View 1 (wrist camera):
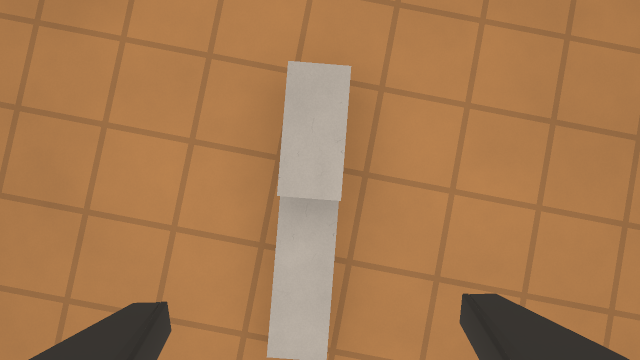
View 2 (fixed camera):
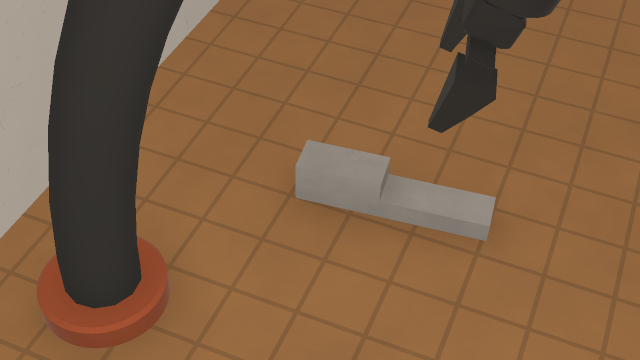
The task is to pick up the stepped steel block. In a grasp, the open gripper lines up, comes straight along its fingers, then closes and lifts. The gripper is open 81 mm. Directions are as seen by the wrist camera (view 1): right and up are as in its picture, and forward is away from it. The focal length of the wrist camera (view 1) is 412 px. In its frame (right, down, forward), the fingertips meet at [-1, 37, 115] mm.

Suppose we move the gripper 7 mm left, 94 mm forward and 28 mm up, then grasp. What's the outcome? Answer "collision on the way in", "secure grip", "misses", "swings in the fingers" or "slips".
secure grip

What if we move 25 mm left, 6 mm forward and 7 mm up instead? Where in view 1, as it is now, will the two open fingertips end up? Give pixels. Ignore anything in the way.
[90, 286] and [367, 279]

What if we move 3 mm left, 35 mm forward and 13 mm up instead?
[196, 247] and [419, 241]

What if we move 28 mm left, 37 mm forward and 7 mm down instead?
[130, 299] and [349, 294]

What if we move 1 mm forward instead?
[170, 314] and [459, 307]

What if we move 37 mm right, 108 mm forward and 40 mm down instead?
[312, 324] and [461, 320]

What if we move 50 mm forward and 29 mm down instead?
[217, 345] and [418, 340]

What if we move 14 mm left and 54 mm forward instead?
[185, 271] and [382, 267]

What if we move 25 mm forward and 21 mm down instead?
[196, 353] and [435, 347]
